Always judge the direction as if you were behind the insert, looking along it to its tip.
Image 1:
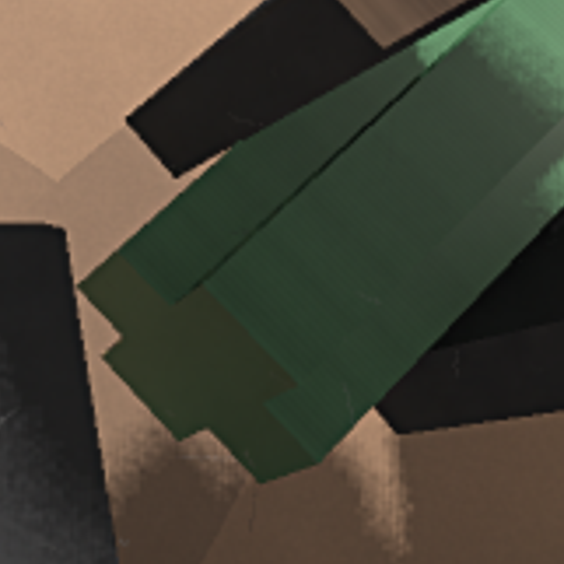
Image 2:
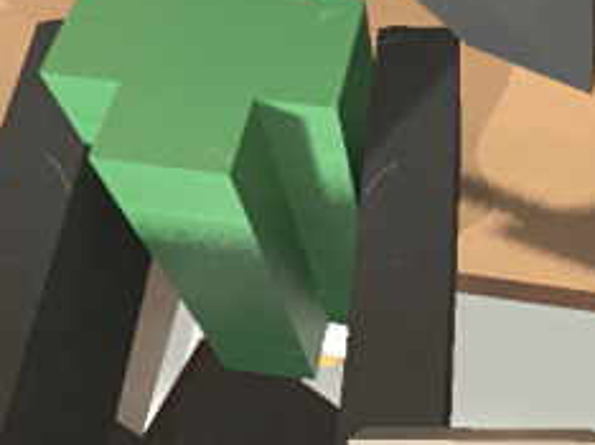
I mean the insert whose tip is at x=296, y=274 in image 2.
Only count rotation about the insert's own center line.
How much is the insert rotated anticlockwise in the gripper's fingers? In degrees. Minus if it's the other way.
-7
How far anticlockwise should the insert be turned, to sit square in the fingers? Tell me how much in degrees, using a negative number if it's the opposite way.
+7
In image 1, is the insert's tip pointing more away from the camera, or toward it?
toward
